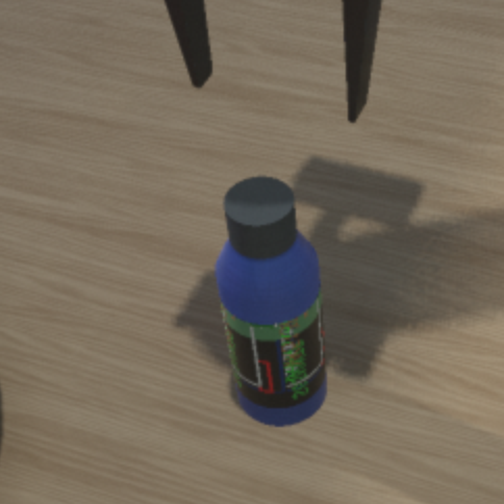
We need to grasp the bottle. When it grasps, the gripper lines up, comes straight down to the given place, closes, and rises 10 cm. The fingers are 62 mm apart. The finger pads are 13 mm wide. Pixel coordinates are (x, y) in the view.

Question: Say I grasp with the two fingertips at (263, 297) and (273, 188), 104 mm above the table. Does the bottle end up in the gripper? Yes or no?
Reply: Yes
